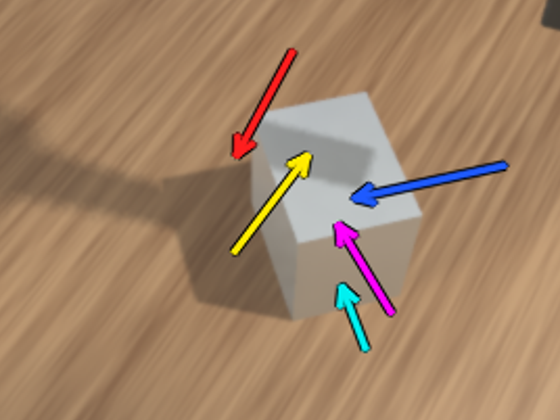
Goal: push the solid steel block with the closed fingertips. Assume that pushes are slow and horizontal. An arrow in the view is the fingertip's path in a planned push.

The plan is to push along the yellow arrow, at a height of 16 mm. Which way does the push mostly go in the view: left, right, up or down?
up

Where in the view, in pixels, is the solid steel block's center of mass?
[328, 208]

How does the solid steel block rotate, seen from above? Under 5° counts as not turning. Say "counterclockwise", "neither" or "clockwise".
clockwise
